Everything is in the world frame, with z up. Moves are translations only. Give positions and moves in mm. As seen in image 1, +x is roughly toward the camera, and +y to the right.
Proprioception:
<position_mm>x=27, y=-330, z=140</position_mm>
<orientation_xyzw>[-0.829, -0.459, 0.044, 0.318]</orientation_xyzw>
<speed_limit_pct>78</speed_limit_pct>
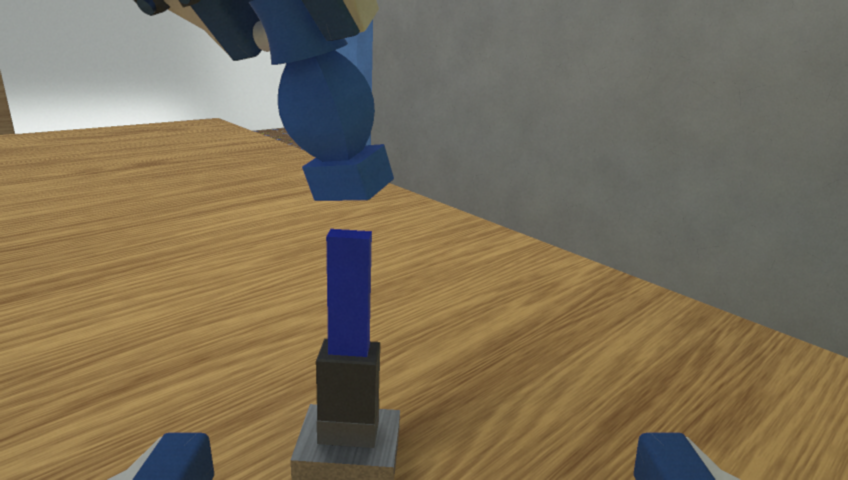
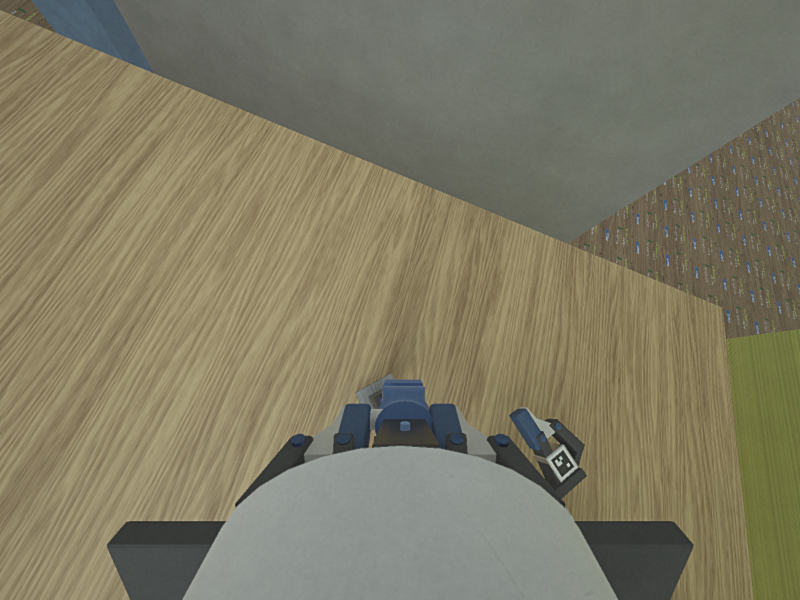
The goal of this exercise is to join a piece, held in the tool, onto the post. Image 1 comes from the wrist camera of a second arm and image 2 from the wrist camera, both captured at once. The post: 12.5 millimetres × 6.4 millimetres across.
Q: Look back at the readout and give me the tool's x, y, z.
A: x=27, y=-330, z=140
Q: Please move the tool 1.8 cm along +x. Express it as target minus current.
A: x=18, y=0, z=0
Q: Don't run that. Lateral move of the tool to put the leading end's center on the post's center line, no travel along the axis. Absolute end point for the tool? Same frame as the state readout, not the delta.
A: x=32, y=-331, z=140
